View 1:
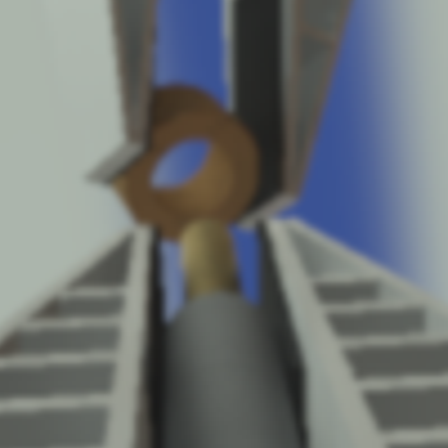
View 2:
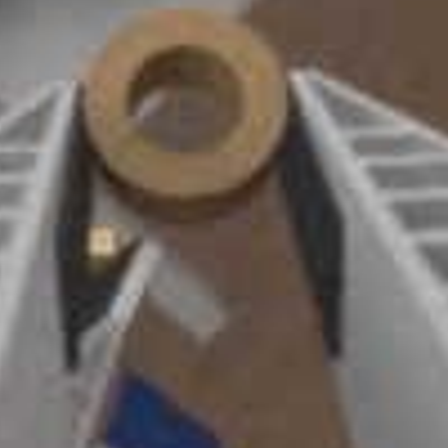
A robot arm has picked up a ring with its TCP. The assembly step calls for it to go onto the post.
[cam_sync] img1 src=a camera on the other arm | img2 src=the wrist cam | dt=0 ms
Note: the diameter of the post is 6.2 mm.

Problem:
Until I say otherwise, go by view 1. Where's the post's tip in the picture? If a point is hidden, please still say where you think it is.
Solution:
(207, 241)
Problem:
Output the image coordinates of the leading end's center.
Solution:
(193, 179)
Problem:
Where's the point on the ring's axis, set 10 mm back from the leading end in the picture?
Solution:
(171, 151)
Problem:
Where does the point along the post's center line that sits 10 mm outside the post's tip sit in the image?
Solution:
(204, 217)
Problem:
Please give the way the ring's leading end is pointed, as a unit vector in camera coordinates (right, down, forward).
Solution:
[0.34, 0.53, -0.77]
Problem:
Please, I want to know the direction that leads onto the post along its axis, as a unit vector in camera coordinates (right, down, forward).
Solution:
[0.05, 0.39, -0.92]
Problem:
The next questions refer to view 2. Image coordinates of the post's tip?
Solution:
(102, 241)
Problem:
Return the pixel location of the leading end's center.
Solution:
(185, 137)
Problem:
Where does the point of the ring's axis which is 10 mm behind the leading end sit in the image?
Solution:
(185, 102)
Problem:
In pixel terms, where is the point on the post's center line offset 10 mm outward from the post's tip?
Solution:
(125, 217)
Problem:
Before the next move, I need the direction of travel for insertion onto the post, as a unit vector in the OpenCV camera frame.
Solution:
[-0.35, 0.33, 0.88]
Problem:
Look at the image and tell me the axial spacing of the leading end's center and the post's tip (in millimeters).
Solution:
33 mm
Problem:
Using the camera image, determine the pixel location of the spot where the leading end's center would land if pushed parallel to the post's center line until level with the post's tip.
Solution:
(99, 232)
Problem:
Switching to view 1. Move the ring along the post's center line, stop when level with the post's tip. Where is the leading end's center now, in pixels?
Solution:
(199, 249)
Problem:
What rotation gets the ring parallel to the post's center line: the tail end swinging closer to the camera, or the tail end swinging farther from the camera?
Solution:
Farther
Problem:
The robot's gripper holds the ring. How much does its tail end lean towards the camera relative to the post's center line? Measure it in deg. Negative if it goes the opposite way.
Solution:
13
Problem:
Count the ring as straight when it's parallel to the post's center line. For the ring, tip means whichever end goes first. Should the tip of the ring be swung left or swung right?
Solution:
It should be swung left.
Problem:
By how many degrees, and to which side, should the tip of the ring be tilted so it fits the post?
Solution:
16° to the left
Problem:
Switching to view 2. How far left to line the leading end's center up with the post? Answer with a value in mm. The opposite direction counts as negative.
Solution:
-1
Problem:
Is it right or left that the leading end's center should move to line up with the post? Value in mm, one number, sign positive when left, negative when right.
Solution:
-1
